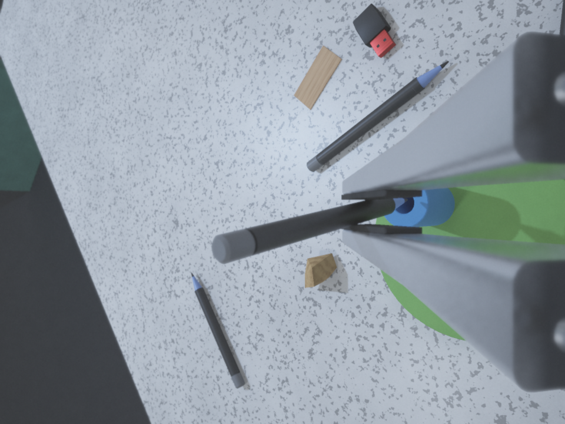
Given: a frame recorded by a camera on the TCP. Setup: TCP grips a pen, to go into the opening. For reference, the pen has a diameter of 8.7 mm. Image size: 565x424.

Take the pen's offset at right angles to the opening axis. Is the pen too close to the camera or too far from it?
Too close
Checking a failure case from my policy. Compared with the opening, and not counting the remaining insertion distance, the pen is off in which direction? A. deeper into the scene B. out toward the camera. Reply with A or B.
B
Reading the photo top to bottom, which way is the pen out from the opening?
Toward the top
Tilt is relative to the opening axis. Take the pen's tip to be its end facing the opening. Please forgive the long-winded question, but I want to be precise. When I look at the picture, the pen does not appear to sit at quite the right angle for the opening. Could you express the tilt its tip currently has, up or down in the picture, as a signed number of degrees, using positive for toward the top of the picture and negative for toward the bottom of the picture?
+9°
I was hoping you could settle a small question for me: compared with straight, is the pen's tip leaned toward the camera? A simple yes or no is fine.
Yes
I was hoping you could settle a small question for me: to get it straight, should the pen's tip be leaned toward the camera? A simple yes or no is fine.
No
